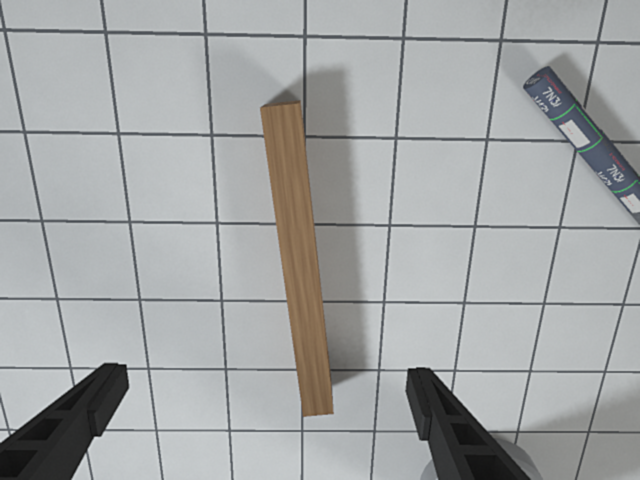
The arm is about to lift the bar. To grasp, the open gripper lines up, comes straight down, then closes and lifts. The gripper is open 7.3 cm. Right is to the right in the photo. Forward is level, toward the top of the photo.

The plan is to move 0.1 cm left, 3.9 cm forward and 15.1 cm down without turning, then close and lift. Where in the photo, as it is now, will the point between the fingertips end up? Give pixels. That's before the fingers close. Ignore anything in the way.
(288, 142)

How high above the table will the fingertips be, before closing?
1.4 cm

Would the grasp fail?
No

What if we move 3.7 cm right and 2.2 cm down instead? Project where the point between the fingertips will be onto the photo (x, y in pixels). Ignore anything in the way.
(393, 332)

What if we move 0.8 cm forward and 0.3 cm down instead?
(268, 344)

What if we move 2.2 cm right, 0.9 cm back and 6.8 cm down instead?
(337, 292)

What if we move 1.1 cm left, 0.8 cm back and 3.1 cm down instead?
(243, 341)
